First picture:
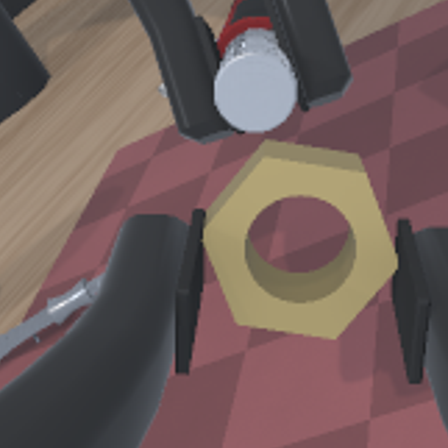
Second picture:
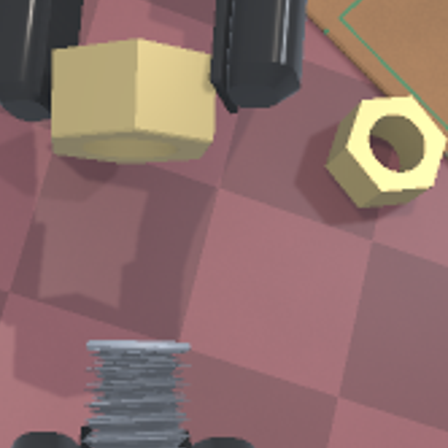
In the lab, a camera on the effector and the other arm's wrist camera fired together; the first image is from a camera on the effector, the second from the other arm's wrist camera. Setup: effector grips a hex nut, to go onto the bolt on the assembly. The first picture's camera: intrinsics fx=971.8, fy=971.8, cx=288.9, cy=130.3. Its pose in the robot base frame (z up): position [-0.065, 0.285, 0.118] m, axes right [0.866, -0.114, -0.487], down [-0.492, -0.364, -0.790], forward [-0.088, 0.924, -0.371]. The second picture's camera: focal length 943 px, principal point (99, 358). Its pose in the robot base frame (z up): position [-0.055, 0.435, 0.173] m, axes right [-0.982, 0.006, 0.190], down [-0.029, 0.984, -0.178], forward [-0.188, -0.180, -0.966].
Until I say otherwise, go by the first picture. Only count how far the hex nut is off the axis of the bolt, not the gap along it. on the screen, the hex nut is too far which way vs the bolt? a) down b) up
a
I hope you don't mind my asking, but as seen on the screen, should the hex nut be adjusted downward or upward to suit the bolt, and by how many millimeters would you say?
Upward, 11.7 mm
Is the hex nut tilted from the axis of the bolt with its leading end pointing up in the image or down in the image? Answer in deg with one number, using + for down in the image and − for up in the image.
2
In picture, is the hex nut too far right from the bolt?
Yes
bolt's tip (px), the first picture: (255, 93)
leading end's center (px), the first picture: (298, 224)
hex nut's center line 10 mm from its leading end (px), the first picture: (300, 249)
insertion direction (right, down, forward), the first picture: [-0.02, -0.21, 0.98]
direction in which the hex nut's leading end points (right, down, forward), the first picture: [-0.01, -0.18, 0.98]
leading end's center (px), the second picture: (129, 149)
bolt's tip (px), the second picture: (138, 341)
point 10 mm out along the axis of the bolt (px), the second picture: (141, 250)
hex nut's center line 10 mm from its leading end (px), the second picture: (132, 67)
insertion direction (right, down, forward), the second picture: [-0.03, 1.00, 0.00]
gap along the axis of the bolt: 24.0 mm
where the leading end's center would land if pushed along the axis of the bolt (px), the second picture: (123, 342)
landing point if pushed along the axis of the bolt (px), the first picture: (293, 173)
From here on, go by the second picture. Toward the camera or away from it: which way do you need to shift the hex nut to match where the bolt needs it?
Toward
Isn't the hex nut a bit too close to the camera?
No
